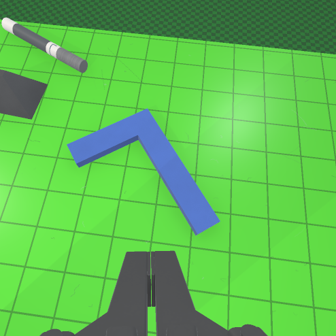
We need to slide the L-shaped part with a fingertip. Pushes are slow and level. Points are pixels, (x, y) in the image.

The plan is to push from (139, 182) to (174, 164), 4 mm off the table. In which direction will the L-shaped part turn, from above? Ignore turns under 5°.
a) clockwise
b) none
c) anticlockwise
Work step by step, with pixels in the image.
In the image, it goes mostly right.
The center of mass is at (147, 158).
The push's line passes below the center of mass.
Pushing right, below the center of mass, turns it counterclockwise.
Answer: c
